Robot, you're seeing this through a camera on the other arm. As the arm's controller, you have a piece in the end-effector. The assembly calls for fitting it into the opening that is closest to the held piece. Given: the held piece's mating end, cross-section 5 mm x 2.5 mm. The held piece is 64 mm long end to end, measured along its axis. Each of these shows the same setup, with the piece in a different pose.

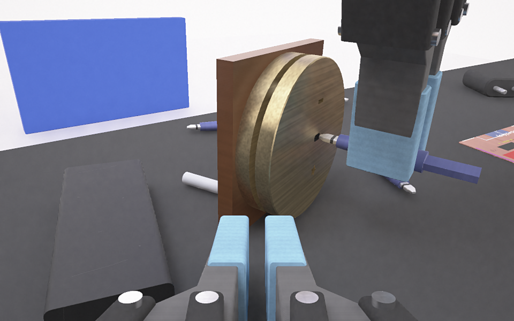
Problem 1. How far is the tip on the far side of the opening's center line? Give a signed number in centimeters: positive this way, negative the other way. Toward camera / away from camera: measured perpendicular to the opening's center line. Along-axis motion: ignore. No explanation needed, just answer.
0.23
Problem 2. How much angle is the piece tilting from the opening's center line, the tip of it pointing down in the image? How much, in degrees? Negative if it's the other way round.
0.0
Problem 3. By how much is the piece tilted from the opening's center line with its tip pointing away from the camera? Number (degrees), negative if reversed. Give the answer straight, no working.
0.0
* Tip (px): (319, 136)
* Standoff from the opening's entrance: 0.04 cm

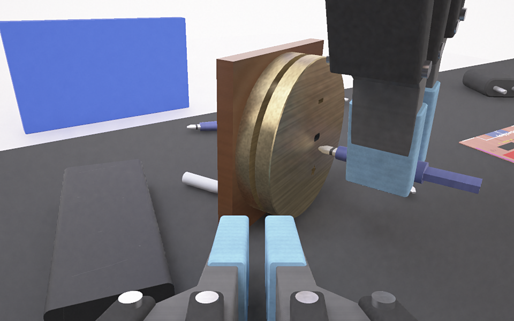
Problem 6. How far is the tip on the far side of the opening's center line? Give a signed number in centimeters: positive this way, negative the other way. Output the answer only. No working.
0.19
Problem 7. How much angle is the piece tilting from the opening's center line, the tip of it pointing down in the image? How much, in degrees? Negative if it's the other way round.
1.4
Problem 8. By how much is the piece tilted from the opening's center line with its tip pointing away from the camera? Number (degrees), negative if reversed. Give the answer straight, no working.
1.6
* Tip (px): (319, 147)
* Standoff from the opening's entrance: 0.17 cm

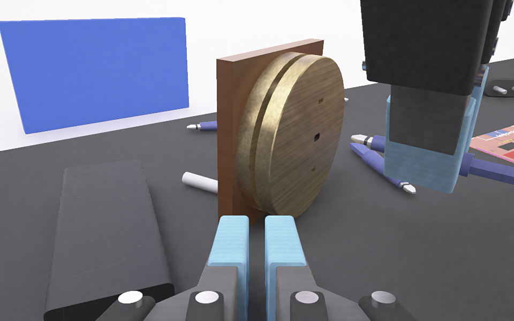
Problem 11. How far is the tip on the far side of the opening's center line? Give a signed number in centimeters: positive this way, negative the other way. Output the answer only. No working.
-0.18
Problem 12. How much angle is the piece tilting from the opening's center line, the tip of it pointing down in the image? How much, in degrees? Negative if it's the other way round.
0.0
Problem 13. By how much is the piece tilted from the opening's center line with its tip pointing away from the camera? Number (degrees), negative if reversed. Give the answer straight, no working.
0.0
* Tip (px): (351, 137)
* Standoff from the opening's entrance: 1.57 cm

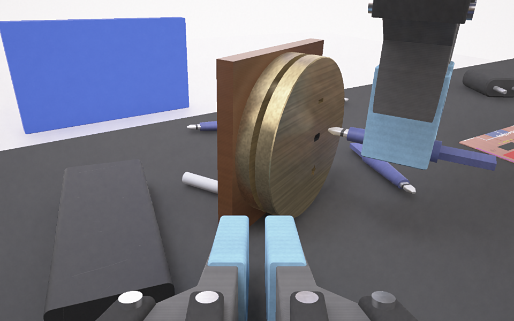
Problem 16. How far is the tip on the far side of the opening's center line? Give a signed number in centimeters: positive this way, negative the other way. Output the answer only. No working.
0.04
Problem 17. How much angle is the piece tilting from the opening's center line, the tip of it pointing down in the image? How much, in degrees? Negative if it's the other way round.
1.9
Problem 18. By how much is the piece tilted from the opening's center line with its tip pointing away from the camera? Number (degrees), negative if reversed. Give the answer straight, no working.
-4.8
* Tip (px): (328, 129)
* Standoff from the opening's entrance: 0.43 cm

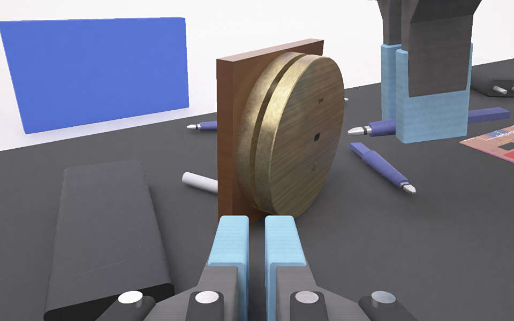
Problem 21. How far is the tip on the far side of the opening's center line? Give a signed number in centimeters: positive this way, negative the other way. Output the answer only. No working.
-0.18
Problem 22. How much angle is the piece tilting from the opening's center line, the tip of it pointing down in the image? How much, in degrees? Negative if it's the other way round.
21.1
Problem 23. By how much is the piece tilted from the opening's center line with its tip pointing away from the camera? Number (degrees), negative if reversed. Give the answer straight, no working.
-27.9
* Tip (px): (348, 132)
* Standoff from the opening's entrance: 1.37 cm

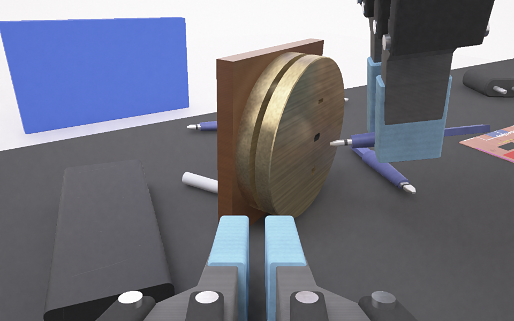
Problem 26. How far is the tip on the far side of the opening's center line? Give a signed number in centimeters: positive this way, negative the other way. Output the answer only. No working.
0.15
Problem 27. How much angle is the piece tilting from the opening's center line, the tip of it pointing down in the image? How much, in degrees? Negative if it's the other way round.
20.4
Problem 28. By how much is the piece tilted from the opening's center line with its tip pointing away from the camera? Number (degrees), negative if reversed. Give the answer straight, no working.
-22.3
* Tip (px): (330, 144)
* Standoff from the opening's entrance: 0.62 cm

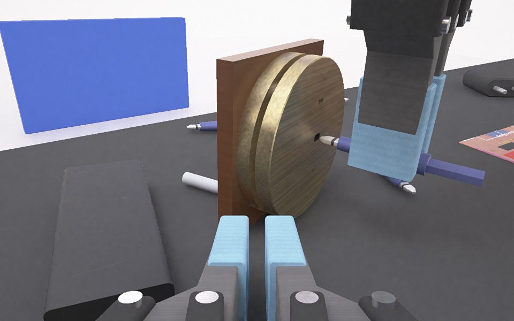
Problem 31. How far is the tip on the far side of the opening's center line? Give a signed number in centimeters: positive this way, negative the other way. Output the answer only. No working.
0.00
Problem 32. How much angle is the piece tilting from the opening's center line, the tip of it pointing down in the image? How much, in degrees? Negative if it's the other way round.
0.0
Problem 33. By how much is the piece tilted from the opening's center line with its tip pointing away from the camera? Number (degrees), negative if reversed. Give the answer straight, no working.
0.0
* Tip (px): (320, 138)
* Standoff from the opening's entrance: 0.17 cm

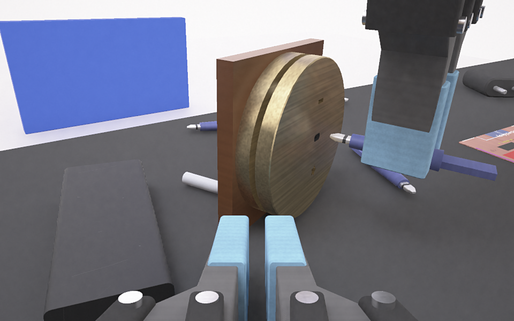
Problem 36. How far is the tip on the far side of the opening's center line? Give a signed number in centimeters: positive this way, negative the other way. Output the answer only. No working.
0.04
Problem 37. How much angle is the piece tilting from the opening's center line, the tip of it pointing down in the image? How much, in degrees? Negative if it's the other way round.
1.0
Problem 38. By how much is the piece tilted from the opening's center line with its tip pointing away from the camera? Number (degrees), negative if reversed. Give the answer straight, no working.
-7.9
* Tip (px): (330, 135)
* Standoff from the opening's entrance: 0.58 cm
